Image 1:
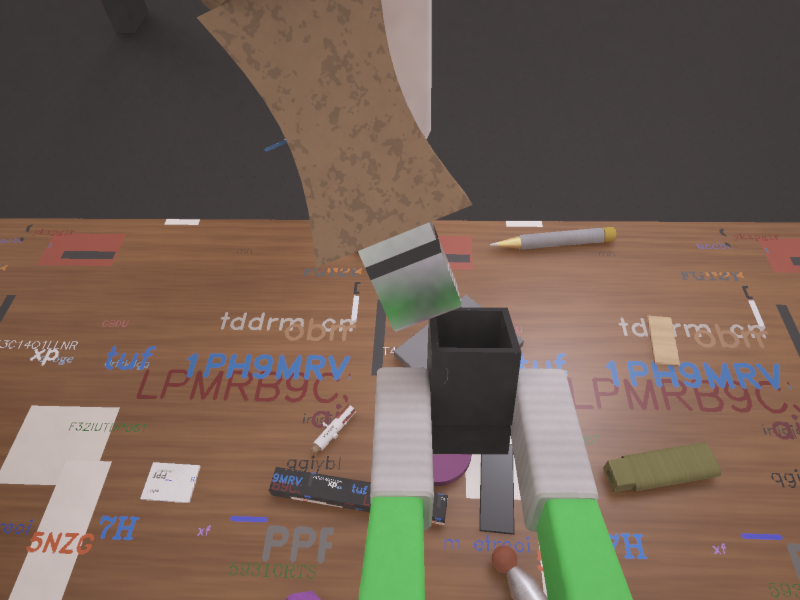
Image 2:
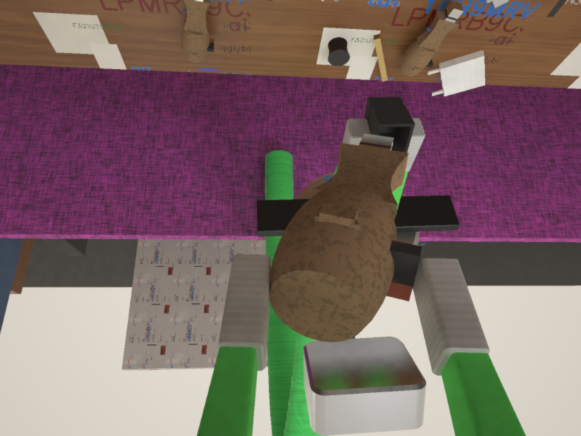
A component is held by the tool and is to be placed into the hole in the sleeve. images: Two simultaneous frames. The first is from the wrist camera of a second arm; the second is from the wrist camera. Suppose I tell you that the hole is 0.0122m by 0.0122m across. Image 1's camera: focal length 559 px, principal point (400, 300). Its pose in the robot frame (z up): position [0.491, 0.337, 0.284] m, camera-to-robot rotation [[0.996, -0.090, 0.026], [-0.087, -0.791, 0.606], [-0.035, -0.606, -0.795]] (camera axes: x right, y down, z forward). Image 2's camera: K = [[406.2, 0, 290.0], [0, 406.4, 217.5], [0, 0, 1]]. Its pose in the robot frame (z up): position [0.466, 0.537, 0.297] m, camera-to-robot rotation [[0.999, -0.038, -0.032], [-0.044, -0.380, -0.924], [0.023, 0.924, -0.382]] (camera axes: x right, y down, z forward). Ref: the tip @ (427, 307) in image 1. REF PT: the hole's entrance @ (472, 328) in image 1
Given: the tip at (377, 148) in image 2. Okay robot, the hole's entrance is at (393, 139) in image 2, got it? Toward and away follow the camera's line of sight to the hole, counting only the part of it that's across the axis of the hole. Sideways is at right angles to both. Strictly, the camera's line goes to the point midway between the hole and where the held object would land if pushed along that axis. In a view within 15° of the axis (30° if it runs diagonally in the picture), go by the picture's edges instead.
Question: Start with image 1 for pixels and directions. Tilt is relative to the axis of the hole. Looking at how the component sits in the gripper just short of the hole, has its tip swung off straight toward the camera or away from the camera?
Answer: Its tip has swung 8° toward the camera.

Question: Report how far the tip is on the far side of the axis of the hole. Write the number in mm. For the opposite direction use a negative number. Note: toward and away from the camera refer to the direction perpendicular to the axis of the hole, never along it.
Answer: -1.9

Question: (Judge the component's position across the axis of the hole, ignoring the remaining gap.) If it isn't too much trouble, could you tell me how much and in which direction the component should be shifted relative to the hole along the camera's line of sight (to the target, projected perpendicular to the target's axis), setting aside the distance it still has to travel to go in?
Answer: 1.9 mm away from the camera

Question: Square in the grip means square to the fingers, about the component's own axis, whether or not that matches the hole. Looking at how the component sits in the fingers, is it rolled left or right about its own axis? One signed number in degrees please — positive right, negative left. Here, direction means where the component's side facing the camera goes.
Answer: -1

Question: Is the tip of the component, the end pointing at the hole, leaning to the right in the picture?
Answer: Yes

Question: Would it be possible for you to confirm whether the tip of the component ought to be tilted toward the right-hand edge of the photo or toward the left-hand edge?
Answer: It ought to be tilted toward the left-hand edge.

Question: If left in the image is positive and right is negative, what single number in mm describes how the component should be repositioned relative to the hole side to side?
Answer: -7.8 mm
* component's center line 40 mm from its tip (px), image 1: (328, 72)
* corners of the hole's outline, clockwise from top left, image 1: (435, 310), (502, 310), (512, 348), (439, 347)
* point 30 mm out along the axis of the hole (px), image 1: (485, 157)
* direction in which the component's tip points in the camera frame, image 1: [0.38, 0.88, 0.29]
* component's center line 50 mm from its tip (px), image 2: (353, 210)
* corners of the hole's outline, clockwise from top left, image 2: (382, 126), (411, 126), (404, 151), (376, 151)
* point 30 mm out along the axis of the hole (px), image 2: (414, 185)
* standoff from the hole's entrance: 4.8 mm
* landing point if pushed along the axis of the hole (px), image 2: (374, 142)
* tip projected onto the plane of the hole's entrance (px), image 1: (426, 331)

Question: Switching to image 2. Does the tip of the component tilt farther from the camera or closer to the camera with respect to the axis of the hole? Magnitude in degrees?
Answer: farther, 20°

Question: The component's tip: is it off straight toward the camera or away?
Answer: Away, by 20°.
